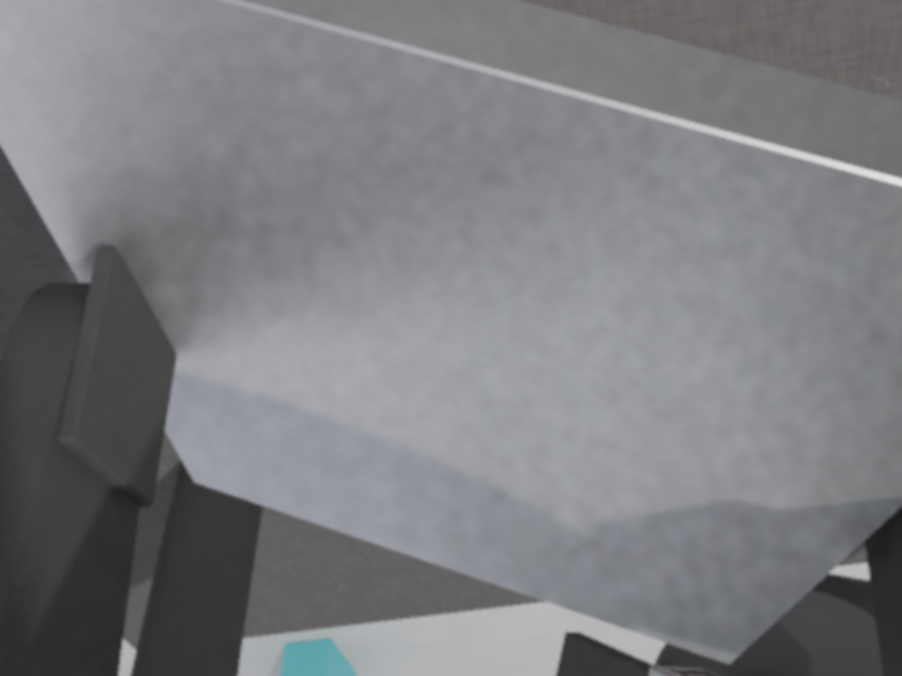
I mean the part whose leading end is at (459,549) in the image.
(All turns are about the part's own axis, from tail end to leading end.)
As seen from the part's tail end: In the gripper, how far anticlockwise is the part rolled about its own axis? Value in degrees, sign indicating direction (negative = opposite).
-18
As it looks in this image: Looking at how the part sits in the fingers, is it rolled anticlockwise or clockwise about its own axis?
clockwise
